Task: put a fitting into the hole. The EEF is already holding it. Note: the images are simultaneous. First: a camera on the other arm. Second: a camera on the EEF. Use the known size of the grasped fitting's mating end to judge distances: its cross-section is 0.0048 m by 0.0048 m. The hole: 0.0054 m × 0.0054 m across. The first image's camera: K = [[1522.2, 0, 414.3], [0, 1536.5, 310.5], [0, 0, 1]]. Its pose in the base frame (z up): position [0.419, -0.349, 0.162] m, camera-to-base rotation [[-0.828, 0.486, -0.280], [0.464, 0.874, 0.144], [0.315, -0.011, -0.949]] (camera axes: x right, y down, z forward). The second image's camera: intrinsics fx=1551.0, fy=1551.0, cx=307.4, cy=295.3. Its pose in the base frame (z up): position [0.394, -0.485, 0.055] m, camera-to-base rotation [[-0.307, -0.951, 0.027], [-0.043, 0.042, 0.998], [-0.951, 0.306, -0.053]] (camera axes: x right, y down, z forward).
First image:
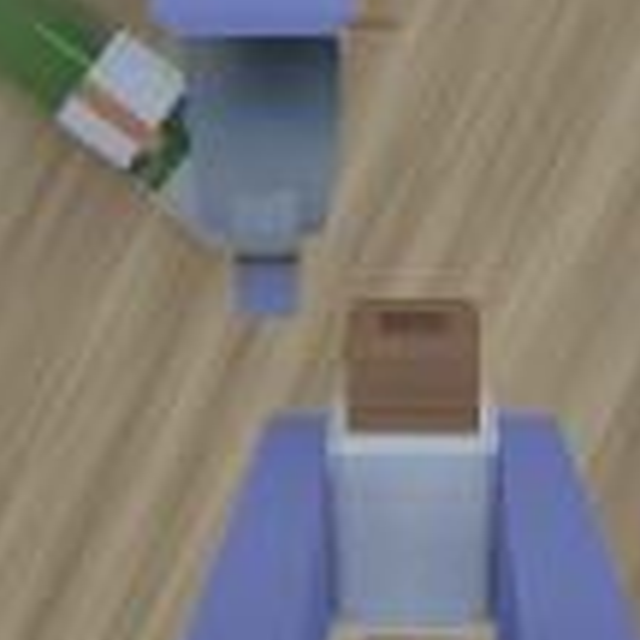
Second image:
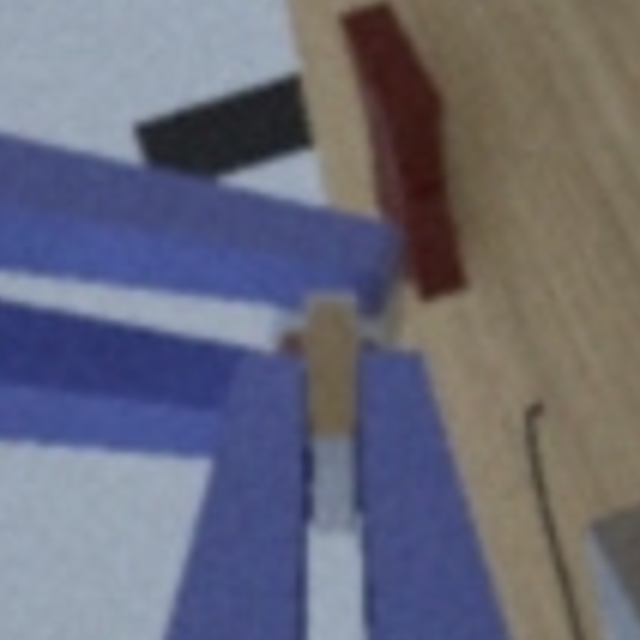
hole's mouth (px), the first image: [413, 320]
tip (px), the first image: [267, 312]
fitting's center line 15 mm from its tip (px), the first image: [263, 117]
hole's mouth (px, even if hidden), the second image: [317, 414]
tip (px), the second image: [330, 314]
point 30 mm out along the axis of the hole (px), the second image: [268, 591]
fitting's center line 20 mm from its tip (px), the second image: [332, 417]
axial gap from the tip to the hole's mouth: 0 mm
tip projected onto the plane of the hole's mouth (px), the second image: [331, 312]
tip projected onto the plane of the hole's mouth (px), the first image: [268, 318]

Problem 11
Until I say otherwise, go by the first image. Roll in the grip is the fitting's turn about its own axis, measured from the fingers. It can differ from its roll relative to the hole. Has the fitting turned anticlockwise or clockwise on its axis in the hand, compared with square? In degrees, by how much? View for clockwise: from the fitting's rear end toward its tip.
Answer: Unclear from this view: probably between 18° clockwise and 12° anticlockwise. I'd look again from closer, or from another side.

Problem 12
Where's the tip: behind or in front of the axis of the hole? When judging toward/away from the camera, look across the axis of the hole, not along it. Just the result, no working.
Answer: behind

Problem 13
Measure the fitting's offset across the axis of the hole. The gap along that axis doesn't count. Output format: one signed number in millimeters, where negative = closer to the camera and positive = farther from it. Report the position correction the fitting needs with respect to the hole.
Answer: -1

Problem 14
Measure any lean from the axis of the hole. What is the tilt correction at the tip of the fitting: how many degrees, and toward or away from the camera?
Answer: 8° away from the camera

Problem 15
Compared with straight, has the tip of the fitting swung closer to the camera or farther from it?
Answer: closer

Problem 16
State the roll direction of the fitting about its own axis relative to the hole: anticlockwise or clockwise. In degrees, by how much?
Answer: Unclear from this view: probably between 9° clockwise and 20° anticlockwise. A closer look or another angle would help.
